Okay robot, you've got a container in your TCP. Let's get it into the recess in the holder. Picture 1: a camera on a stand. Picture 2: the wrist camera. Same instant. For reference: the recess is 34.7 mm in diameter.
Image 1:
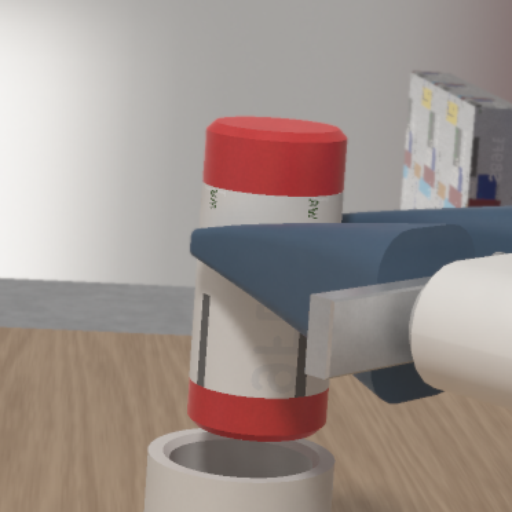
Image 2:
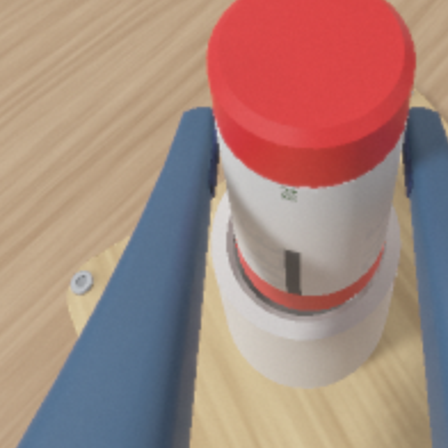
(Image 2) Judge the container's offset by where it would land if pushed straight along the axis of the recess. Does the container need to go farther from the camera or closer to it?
Farther from the camera, by 3 mm.

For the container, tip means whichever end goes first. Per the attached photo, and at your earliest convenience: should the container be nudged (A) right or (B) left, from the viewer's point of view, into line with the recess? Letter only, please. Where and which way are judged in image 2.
B
